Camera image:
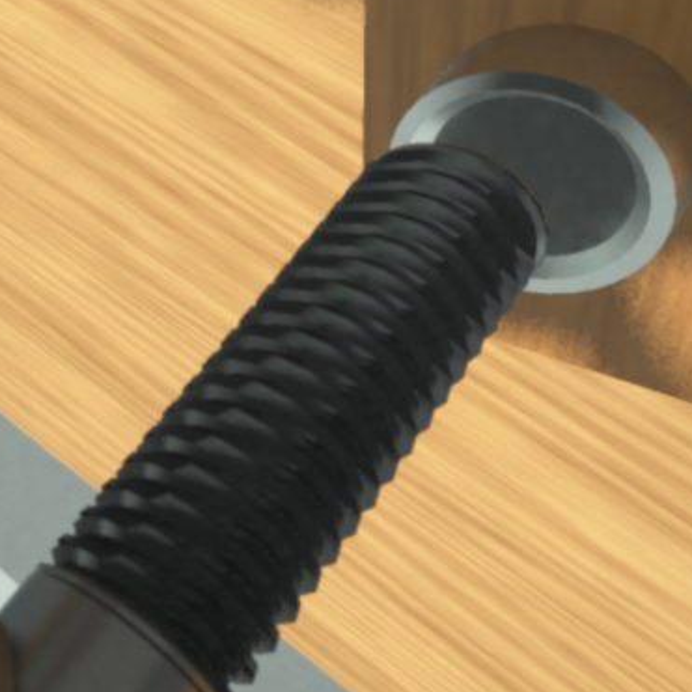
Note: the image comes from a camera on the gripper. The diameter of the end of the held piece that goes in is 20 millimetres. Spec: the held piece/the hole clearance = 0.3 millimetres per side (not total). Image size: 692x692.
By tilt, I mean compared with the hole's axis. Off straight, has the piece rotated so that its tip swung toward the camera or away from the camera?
Toward the camera

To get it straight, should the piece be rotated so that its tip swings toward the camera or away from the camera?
Away from the camera

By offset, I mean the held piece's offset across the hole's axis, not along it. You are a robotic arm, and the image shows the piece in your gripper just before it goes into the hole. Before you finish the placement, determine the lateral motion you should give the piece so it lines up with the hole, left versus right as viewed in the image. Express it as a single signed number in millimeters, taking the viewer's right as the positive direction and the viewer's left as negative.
+3.7 mm

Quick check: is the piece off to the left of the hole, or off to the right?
It's off to the left.

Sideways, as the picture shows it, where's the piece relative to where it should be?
Too far left

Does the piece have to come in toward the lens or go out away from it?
out

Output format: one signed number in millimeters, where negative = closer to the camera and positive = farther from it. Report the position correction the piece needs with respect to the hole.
1.7

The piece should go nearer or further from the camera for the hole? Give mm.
Further, 1.7 mm.
